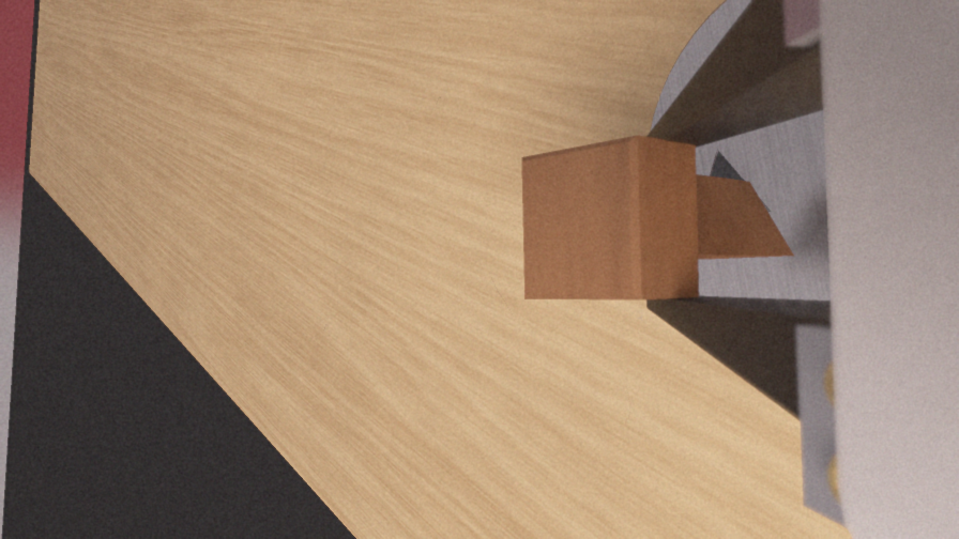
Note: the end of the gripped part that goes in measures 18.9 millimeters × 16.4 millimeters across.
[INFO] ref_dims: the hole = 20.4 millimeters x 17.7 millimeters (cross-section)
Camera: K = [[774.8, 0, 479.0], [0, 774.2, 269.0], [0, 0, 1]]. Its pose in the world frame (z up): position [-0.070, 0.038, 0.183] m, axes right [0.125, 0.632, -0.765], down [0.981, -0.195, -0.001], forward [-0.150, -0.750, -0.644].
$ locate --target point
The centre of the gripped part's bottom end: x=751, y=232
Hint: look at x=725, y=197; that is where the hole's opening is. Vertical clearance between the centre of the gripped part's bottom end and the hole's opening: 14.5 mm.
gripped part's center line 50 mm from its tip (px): x=600, y=224
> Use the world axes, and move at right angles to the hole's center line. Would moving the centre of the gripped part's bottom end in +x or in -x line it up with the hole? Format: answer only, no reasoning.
-x
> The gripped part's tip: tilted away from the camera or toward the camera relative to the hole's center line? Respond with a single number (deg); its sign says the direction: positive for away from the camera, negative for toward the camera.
+1
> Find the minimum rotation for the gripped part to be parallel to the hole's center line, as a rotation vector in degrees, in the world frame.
[1, -1, 0]
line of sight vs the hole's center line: 33 degrees
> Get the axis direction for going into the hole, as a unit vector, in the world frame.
[0.00, 0.00, -1.00]
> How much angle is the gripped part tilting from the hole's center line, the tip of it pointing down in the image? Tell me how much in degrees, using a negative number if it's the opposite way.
0
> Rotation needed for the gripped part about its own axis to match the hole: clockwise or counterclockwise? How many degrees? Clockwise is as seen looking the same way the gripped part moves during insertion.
counterclockwise, 10 degrees
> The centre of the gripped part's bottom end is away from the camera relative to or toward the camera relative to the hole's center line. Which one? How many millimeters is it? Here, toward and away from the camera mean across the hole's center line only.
toward, 16.3 mm
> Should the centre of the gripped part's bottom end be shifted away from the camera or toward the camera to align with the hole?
away
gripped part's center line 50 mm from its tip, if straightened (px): x=595, y=222
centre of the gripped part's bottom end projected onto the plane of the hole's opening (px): x=785, y=234
